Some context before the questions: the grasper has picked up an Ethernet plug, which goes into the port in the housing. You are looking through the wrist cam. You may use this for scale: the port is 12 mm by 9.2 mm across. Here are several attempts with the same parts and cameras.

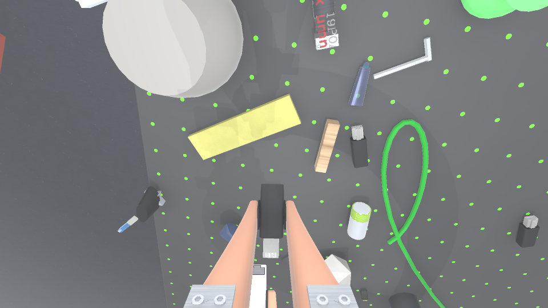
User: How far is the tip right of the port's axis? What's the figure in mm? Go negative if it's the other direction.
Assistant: 10.9

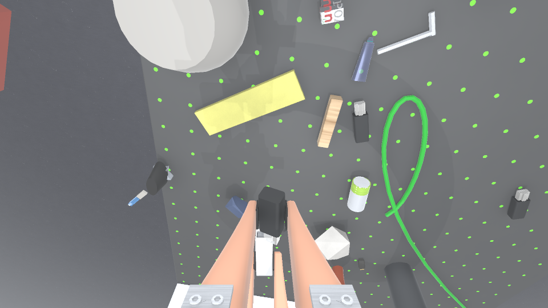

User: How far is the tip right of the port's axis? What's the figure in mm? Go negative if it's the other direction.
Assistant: 6.6

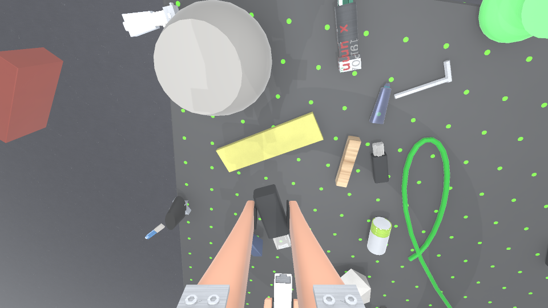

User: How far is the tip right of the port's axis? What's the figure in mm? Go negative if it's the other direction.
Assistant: 0.0

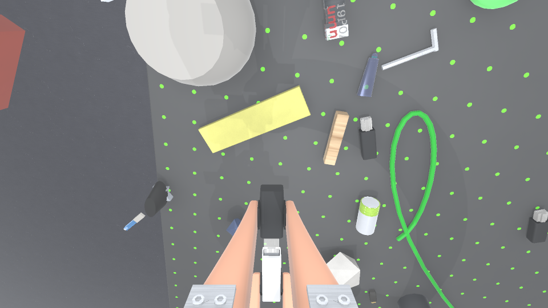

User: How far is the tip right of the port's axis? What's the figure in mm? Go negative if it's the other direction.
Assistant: 0.0

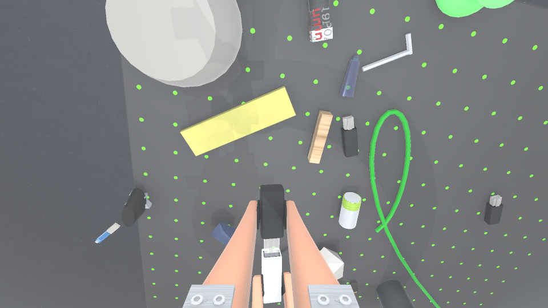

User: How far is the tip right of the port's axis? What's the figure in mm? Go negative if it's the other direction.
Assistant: -0.1

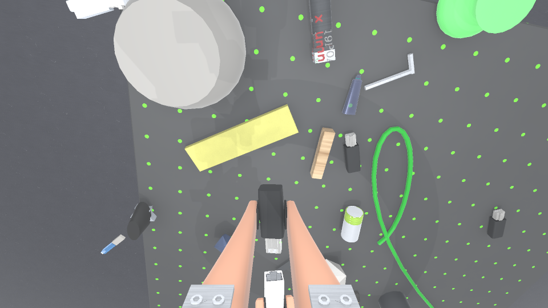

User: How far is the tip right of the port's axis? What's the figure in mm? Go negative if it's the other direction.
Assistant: -0.2

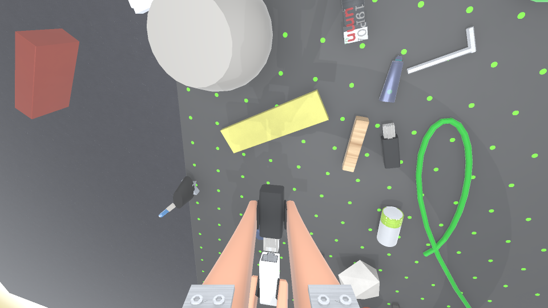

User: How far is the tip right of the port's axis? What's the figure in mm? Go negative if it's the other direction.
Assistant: 1.4

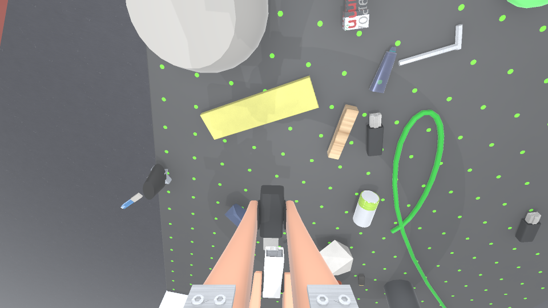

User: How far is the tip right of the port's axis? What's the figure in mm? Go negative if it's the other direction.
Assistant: -3.4
